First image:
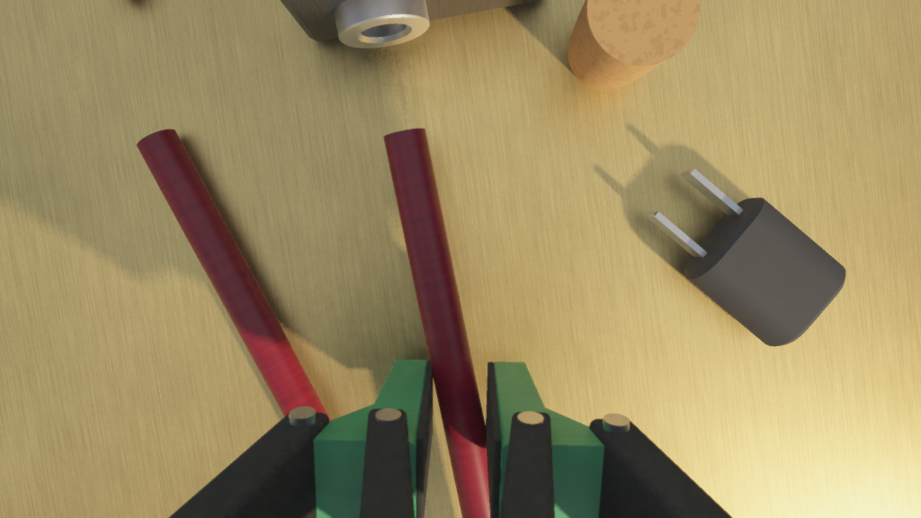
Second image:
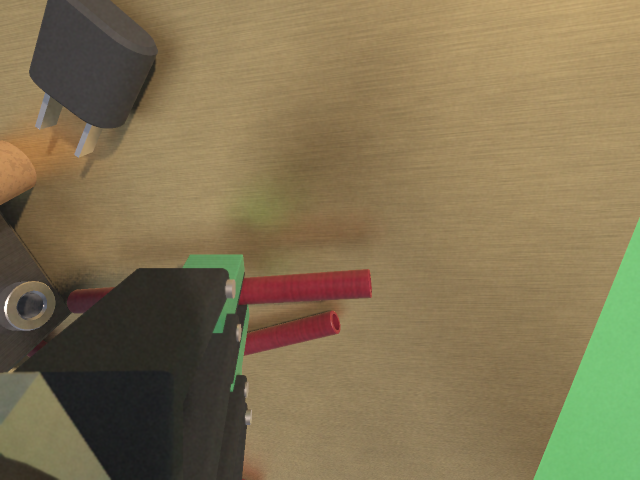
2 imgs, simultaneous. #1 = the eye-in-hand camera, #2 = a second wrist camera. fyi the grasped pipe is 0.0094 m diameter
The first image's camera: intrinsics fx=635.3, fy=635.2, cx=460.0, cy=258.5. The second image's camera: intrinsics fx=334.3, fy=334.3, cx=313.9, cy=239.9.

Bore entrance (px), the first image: (384, 33)
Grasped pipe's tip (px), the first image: (404, 133)
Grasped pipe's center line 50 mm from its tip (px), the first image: (449, 355)
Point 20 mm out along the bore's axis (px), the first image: (402, 126)
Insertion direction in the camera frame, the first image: [-0.18, -0.98, -0.05]
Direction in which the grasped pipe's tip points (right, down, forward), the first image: [-0.20, -0.98, -0.07]
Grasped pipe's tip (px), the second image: (78, 301)
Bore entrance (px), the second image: (32, 305)
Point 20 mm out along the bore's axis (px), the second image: (73, 304)
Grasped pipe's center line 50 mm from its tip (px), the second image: (192, 294)
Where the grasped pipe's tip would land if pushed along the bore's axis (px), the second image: (35, 302)
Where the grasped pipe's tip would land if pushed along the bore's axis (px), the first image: (386, 35)
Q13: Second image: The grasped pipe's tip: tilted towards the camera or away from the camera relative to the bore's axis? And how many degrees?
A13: 0°
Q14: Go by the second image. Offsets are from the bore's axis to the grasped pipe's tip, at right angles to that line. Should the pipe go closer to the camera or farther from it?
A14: Closer
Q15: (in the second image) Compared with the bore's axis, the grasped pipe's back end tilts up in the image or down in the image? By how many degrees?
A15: Up, 1°
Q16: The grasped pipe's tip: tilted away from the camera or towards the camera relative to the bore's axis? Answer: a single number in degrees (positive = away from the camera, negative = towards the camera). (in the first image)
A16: -1
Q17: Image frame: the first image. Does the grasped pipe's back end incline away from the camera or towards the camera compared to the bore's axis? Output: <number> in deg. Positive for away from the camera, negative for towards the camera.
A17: +1
